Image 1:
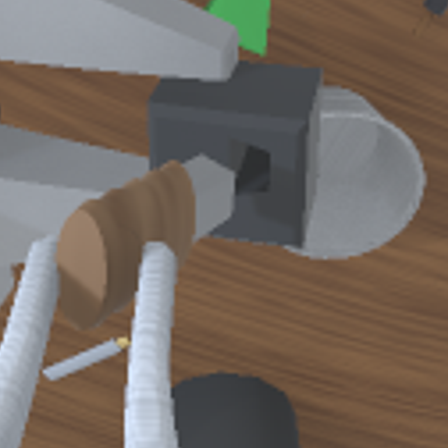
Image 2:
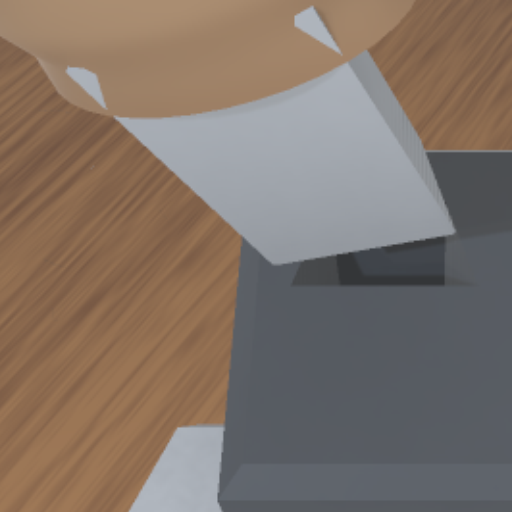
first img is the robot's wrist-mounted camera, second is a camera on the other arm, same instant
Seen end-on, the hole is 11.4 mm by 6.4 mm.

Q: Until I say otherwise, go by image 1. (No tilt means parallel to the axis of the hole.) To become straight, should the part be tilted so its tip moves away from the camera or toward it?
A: It should be tilted so its tip moves toward the camera.
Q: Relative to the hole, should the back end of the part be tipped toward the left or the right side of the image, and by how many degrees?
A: Toward the right side, 16.2 degrees
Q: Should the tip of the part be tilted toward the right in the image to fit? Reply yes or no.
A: no
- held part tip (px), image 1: (217, 190)
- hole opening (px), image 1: (249, 169)
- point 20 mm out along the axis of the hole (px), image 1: (221, 247)
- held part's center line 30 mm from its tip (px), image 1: (114, 251)
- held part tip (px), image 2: (363, 203)
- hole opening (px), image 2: (385, 242)
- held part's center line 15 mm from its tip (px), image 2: (228, 28)
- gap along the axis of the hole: 8 mm
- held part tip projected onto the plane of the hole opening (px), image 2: (372, 288)
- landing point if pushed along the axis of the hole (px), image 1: (228, 163)
